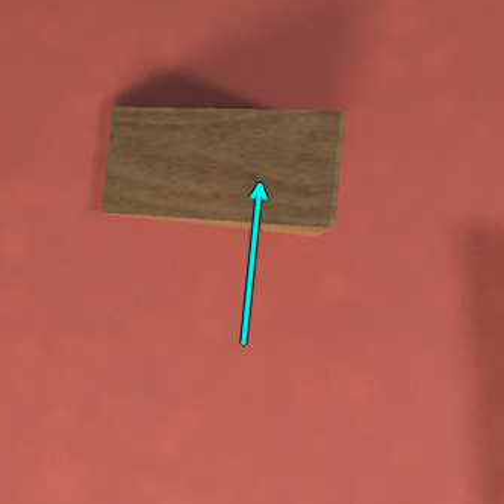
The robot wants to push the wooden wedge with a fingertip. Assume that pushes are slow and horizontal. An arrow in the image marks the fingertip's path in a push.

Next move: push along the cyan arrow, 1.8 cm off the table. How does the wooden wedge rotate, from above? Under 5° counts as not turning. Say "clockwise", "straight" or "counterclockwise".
counterclockwise
